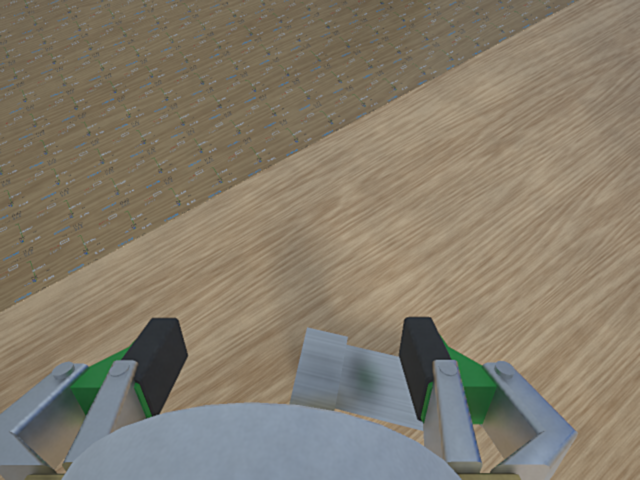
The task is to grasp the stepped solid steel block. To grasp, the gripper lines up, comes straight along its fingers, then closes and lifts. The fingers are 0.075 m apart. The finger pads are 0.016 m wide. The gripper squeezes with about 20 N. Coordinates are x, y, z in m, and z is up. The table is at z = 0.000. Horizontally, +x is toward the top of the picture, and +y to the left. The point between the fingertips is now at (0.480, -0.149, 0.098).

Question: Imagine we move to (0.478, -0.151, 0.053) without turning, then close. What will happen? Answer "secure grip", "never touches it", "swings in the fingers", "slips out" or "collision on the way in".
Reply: secure grip
